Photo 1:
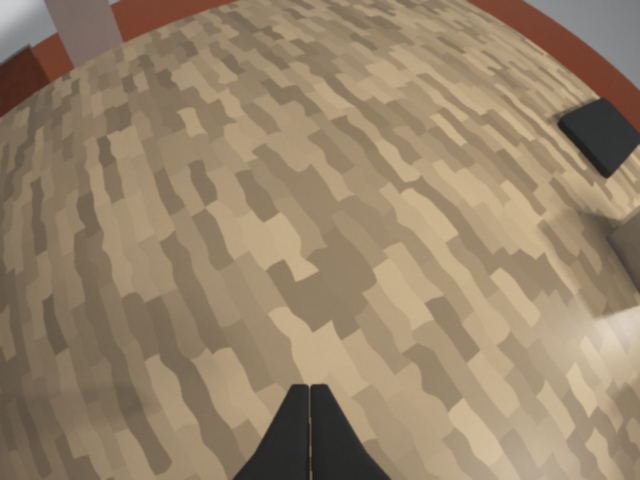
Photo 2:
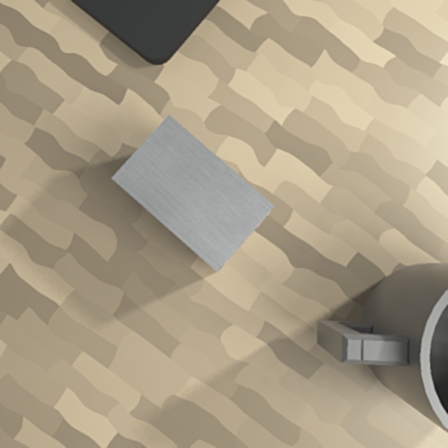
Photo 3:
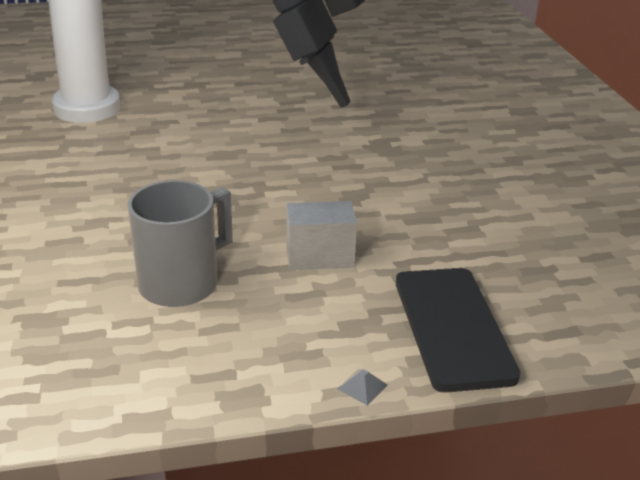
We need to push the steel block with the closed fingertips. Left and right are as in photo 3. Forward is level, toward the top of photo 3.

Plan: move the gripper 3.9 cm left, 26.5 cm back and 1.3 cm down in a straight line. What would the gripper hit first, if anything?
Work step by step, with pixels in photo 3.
Path of the gripper's tip: (345, 105) to (314, 224)
Height above the table: 4.4 cm to 3.1 cm
After 25.6 cm, a finger hits the steel block at (317, 218).
Answer: The steel block
